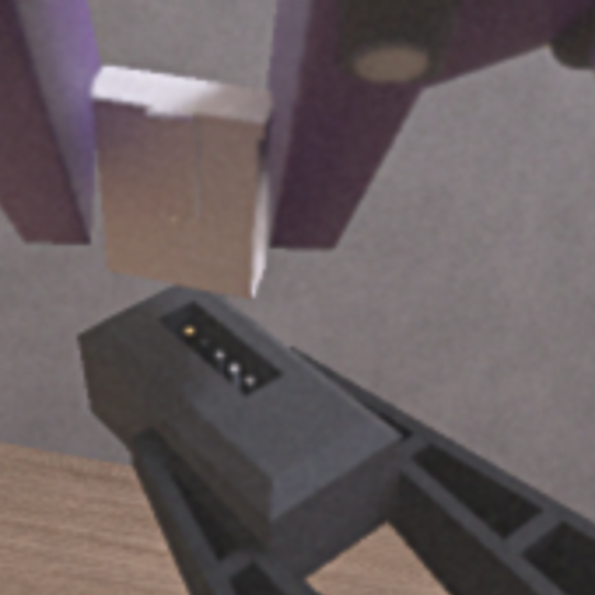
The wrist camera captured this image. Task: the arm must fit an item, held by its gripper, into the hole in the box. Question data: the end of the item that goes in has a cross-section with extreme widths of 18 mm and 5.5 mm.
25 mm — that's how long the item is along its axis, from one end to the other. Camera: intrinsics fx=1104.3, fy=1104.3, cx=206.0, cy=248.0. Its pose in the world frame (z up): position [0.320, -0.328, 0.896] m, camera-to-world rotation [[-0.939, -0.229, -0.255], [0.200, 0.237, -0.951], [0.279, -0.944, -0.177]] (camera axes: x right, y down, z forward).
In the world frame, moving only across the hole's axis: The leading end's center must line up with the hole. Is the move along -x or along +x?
-x
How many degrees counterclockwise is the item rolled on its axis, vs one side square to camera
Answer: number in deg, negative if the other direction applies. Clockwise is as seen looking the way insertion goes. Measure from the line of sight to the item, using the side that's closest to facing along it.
-18
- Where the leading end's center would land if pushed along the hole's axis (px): [190, 321]
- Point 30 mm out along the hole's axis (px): [201, 130]
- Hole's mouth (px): [218, 345]
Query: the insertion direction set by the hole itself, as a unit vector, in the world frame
[-0.40, -0.36, -0.84]
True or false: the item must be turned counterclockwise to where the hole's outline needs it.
False
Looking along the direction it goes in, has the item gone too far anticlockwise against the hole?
Yes
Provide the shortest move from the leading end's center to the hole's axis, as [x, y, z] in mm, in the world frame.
[-2.8, 5.2, -0.9]
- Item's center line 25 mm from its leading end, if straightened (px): [167, 87]
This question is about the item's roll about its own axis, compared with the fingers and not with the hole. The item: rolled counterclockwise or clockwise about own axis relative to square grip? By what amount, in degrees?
Clockwise, 15°
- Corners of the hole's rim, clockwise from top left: [156, 319], [193, 300], [285, 374], [246, 396]
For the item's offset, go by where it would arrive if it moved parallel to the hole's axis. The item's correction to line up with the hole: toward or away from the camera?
Toward
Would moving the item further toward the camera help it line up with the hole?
Yes
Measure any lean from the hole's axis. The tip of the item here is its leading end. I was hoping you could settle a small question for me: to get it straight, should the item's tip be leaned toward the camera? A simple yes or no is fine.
Yes
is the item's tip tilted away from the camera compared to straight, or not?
yes
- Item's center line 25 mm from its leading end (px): [181, 96]
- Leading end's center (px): [185, 271]
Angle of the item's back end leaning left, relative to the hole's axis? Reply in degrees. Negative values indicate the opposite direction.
-3
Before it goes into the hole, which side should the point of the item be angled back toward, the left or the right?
It should be angled back toward the right.
